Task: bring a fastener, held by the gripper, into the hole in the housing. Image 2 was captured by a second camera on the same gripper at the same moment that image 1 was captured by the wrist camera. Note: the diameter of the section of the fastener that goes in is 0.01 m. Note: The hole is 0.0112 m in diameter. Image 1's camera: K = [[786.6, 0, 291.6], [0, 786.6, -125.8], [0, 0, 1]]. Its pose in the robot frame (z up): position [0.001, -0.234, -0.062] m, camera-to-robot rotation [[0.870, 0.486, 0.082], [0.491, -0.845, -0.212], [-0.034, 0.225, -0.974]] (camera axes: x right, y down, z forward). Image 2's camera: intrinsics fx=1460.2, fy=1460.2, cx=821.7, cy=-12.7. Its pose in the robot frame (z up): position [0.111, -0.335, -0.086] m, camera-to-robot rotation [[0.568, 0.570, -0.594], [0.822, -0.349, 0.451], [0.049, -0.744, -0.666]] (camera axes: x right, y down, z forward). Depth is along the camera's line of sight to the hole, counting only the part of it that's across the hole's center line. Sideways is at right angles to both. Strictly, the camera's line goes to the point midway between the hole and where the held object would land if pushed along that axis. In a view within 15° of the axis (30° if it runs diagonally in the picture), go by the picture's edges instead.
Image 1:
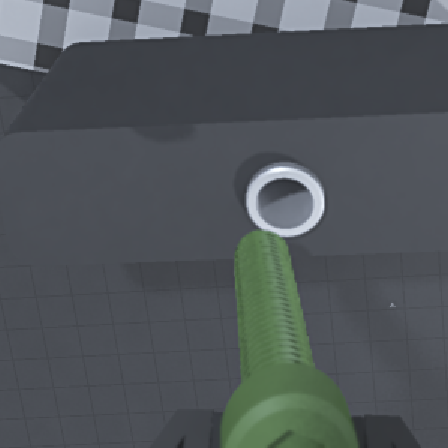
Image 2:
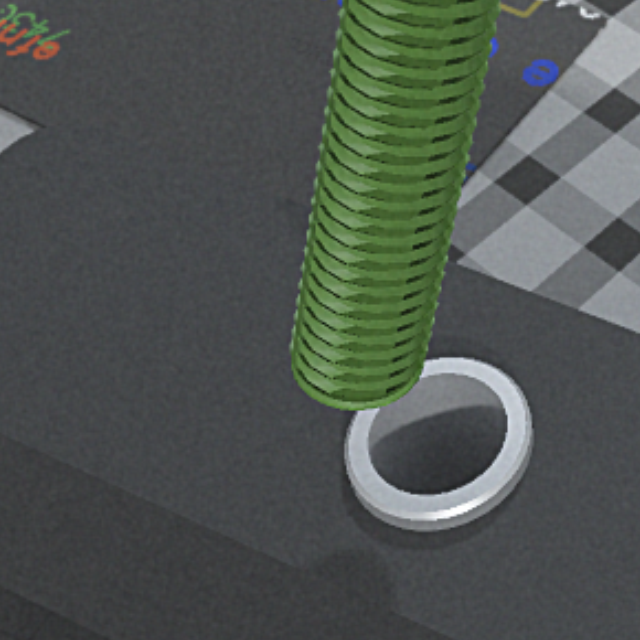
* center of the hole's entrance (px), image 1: [284, 203]
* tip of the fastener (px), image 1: [261, 256]
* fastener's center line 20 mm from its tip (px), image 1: [269, 314]
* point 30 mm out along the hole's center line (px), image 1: [276, 327]
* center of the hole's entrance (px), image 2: [438, 432]
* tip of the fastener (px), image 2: [357, 363]
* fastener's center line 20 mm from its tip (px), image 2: [393, 162]
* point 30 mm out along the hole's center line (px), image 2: [382, 193]
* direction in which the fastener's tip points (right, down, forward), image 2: [-0.28, 0.82, 0.49]
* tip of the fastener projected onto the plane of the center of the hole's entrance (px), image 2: [379, 440]
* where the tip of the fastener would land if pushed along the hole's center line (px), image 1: [265, 216]
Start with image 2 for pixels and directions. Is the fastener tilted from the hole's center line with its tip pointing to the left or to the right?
left
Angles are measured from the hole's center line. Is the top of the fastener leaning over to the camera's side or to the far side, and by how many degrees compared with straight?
To the far side, 4 degrees.
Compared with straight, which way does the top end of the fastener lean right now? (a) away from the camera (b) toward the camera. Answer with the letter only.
a
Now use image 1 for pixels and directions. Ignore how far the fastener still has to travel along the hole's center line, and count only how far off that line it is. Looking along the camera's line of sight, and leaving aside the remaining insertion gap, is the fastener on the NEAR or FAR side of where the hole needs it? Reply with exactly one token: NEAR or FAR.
FAR
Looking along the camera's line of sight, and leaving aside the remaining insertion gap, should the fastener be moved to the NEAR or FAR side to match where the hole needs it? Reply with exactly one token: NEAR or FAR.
NEAR
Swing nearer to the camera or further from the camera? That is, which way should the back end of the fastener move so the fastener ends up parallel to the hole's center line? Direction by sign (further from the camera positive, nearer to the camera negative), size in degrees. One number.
16
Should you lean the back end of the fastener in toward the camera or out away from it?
away
